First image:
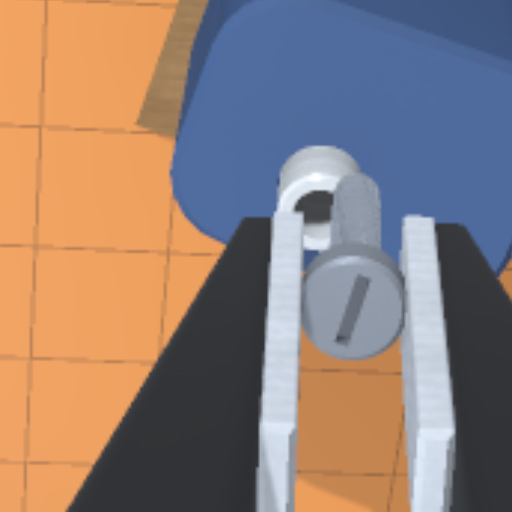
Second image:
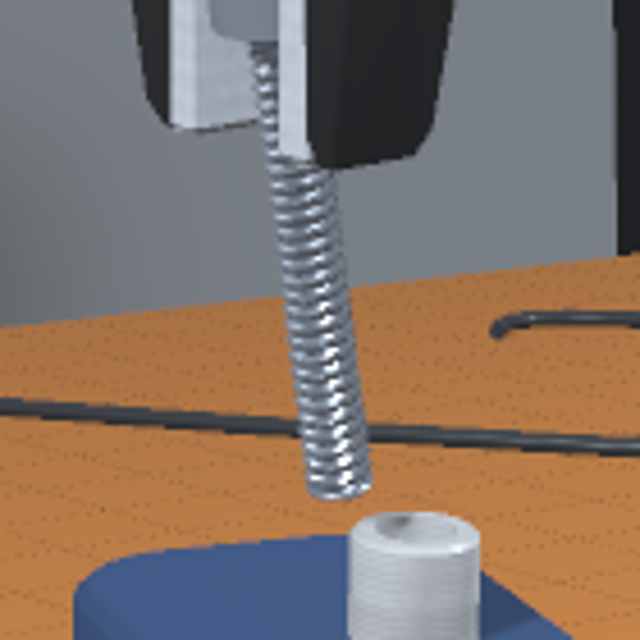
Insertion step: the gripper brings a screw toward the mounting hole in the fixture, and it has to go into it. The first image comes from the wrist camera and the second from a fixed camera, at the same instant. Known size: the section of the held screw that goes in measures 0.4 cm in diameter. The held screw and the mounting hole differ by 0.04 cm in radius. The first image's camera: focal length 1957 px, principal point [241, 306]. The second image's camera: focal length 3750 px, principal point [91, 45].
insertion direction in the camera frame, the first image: [0.04, -0.49, 0.87]
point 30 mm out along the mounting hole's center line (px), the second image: [431, 12]
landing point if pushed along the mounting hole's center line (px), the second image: [339, 525]
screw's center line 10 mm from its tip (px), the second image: [319, 328]
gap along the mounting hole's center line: 2.2 mm
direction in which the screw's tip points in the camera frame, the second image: [0.14, 0.94, 0.32]
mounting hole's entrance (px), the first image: [320, 214]
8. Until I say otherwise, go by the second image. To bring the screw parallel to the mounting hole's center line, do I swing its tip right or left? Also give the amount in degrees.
8° left
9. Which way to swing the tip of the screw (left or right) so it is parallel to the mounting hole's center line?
left
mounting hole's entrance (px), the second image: [415, 528]
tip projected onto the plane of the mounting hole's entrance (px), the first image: [356, 183]
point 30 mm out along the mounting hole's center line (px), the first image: [316, 399]
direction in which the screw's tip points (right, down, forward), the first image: [0.06, -0.30, 0.95]
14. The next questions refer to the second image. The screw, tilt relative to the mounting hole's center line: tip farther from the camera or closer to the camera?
farther
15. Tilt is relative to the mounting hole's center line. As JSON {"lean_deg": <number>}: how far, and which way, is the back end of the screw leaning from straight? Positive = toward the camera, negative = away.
{"lean_deg": 9}
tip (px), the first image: [356, 194]
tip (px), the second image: [340, 487]
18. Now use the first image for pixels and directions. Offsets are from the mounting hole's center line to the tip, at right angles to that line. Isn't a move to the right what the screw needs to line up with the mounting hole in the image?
No
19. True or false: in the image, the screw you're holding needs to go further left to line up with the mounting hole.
True
